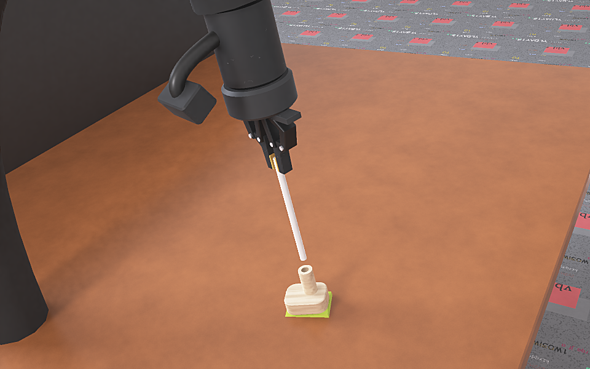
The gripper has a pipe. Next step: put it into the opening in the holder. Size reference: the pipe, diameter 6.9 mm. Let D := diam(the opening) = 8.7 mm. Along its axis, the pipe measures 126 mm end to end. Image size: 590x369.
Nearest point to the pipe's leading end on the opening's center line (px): (302, 261)
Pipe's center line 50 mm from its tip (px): (293, 220)
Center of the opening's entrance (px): (305, 269)

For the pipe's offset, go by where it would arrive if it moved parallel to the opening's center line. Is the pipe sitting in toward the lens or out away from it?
out
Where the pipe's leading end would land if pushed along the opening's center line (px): (305, 266)
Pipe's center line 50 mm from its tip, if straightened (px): (293, 221)
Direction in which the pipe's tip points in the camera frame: [0.22, 0.85, 0.48]
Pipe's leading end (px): (303, 258)
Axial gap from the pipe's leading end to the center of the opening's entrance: 11.6 mm
